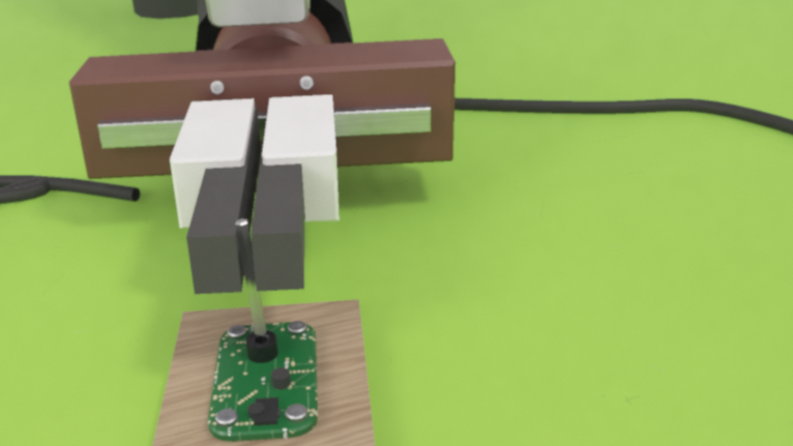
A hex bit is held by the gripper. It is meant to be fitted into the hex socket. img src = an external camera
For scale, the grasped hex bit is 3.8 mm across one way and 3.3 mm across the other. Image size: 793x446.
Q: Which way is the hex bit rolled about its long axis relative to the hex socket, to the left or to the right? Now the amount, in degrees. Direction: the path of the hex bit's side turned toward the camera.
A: Can't tell exactly from this view: somewhere between 6° left and 27° right. A closer look or another angle would help.

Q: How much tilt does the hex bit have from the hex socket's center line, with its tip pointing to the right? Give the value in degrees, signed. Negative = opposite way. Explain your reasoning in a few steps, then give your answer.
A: Tip at (260, 332)
30 mm back along its center line: (244, 240)
If it were straight, that would be at (249, 242)
The difference has a component of 4.2 px to the left
At about 3.63 px/mm, that's 4.2 / 3.63 = 1.2 mm
Its tail end leans asin(1.2 / 30) = 2° that way, so its tip points to the right
Answer: 2

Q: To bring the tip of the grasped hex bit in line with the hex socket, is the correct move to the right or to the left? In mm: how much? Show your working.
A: Tip at (260, 332), hex socket at (261, 338)
Gap along the axis ≈ 1.7 mm
Pushed straight in, it lands at (261, 337)
Its miss has a component of 0.6 px to the right
Scale that way ≈ 3.43 px/mm
Offset = 0.6 / 3.43 = 0.2 mm
Answer: Left, 0.2 mm

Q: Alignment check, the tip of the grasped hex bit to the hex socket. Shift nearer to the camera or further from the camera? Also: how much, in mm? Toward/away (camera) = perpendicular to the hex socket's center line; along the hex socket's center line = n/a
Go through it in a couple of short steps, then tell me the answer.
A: Tip at (260, 332), hex socket at (261, 338)
Gap along the axis ≈ 1.7 mm
Pushed straight in, it lands at (261, 337)
Its miss has a component of 1.6 px further from the camera
Scale that way ≈ 1.97 px/mm
Offset = 1.6 / 1.97 = 0.8 mm
Answer: Nearer, 0.8 mm

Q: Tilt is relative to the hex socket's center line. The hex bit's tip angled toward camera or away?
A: toward
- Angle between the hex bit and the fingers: 87°
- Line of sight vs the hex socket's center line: 55°
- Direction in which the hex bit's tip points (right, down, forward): [0.12, 0.90, 0.42]
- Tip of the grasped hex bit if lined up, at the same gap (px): (260, 334)
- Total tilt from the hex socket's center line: 4°
